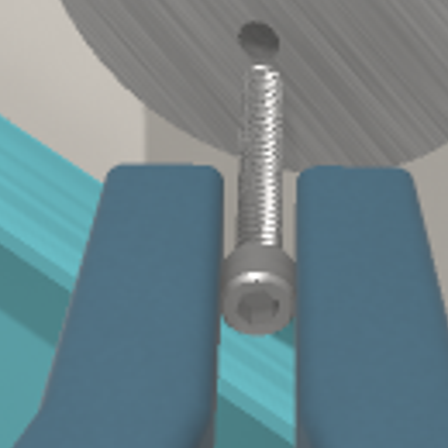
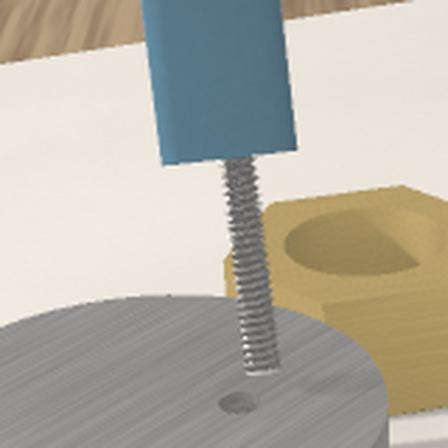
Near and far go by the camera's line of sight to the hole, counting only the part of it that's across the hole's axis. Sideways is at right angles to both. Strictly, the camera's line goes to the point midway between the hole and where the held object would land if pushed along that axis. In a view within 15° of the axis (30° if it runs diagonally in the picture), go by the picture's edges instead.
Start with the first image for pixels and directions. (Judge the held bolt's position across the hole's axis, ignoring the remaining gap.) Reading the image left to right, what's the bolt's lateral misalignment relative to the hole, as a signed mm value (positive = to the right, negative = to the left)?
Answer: +2.3 mm
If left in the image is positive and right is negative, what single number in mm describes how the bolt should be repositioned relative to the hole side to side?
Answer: +2.3 mm
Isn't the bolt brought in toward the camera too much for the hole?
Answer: No
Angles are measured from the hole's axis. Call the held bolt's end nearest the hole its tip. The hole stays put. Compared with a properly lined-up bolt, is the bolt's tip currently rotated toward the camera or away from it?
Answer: The tip is rotated 10.8° away from the camera.
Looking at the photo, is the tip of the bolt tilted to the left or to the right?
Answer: To the left.
